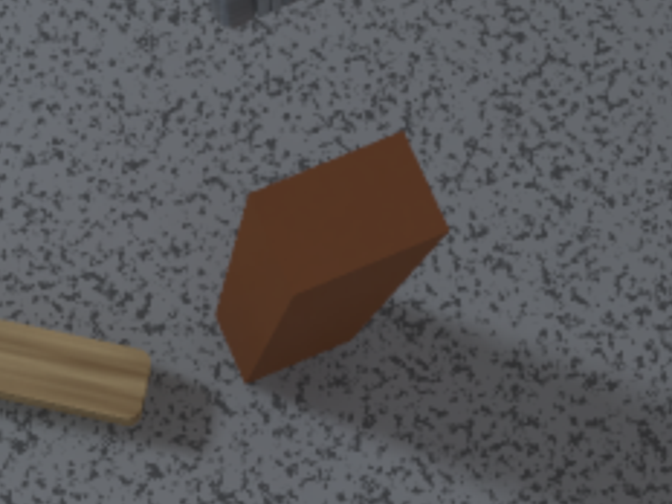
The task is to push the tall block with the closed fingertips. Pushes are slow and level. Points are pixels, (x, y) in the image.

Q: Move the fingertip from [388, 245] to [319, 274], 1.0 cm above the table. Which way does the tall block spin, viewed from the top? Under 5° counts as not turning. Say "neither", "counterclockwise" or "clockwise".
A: counterclockwise
